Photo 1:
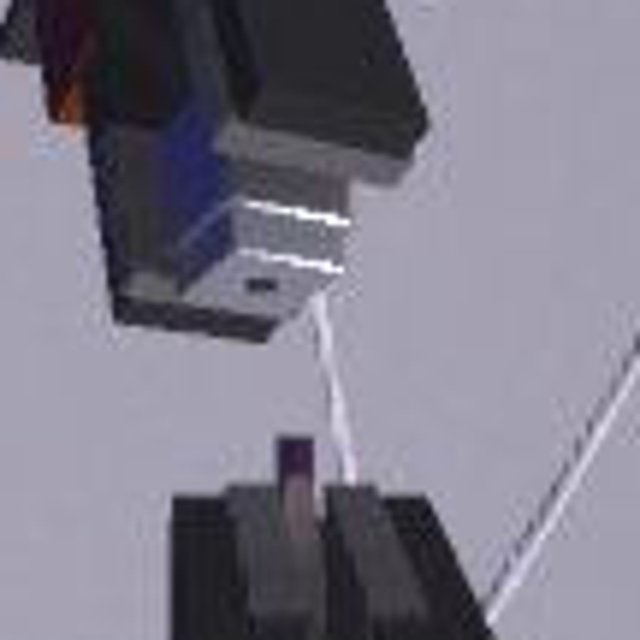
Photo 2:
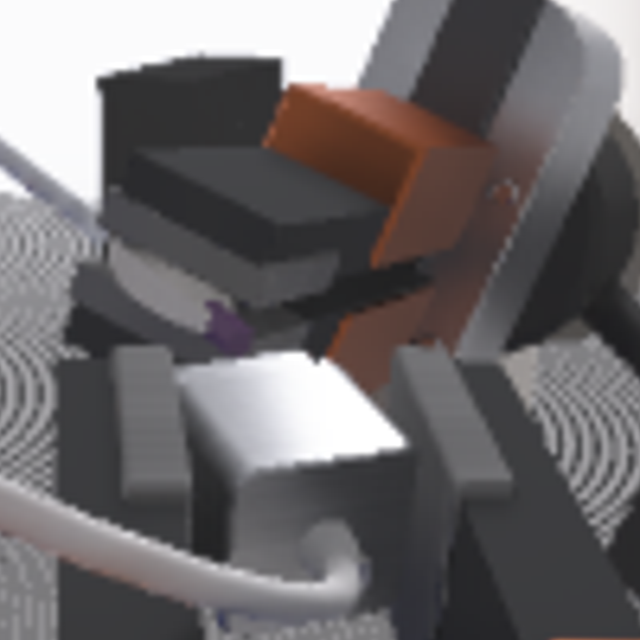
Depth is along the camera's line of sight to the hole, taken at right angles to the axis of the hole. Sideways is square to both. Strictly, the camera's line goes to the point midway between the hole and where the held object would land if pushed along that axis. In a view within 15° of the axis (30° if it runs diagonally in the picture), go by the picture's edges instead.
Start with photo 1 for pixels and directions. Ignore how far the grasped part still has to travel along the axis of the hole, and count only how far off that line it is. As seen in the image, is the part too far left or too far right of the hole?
Too far right

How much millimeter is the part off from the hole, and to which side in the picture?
3 mm to the right

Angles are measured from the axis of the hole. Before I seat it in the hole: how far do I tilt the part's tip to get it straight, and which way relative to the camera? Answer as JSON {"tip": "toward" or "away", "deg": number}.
{"tip": "away", "deg": 11}

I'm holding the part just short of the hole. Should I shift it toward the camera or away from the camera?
I should shift it away from the camera.
